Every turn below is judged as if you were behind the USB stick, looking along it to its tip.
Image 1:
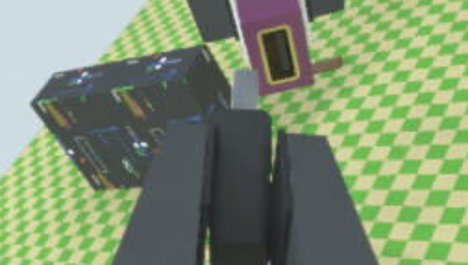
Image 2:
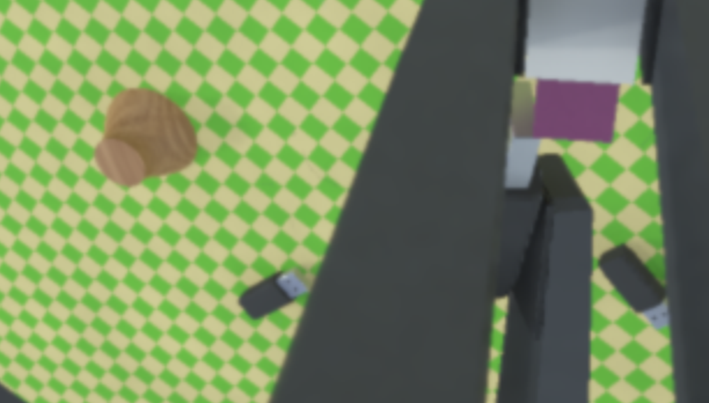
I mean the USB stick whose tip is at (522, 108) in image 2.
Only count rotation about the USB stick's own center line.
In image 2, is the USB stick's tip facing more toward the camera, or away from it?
toward

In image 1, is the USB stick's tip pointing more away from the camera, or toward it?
away

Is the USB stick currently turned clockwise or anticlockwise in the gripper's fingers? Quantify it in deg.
anticlockwise, 5°
